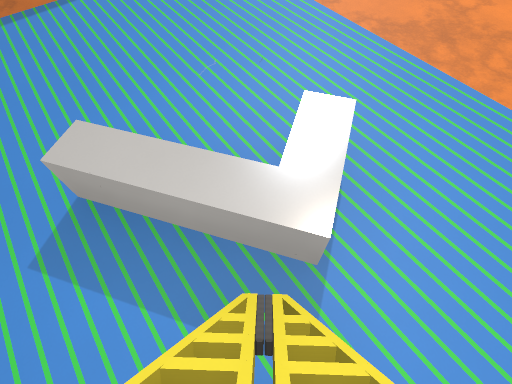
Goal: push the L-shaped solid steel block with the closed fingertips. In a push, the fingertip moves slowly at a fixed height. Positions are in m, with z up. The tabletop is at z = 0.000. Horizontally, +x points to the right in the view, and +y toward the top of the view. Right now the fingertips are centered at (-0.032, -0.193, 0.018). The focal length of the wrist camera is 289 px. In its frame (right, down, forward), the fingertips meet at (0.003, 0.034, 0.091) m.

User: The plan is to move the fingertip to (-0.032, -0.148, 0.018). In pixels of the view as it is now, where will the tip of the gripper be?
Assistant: (263, 182)

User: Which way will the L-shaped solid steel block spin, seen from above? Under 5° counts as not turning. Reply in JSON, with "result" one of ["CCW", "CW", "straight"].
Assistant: {"result": "CCW"}
